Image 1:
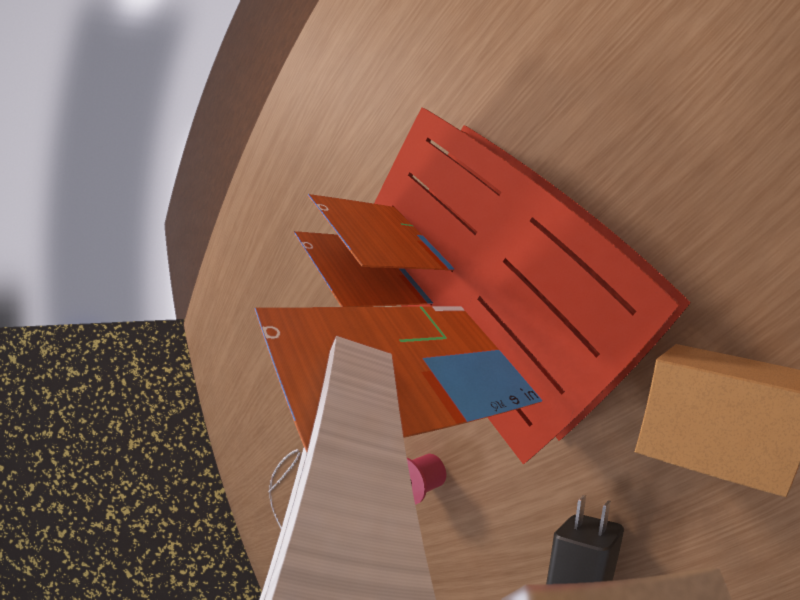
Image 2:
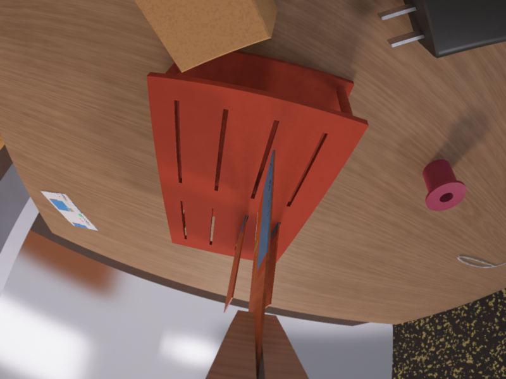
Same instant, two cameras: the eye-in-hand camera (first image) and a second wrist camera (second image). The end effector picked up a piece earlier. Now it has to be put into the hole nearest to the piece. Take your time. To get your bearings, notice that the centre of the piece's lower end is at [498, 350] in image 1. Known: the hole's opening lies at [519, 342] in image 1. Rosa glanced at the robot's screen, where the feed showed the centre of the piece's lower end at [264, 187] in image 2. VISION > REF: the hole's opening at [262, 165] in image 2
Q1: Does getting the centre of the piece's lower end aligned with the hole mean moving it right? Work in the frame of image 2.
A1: no

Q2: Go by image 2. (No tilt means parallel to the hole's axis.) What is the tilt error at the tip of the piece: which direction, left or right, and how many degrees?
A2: Left, 3°

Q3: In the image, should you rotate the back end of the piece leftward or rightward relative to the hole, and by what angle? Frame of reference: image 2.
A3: Leftward, 3°
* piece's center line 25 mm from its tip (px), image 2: [260, 241]
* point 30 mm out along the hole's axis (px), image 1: [475, 351]
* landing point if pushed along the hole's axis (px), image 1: [516, 346]

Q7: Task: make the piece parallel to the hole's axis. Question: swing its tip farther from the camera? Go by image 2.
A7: yes

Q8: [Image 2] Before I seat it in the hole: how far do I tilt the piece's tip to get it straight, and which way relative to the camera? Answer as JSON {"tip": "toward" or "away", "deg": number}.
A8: {"tip": "away", "deg": 7}

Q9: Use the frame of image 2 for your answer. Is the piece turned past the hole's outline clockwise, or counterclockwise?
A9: counterclockwise
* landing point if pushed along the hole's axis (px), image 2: [267, 166]
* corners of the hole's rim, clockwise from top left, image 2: [274, 120], [279, 121], [254, 198], [250, 198]
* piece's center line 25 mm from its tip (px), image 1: [450, 355]
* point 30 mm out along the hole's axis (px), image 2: [254, 220]

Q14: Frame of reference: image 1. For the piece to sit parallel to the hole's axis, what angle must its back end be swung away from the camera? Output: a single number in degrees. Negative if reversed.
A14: -7
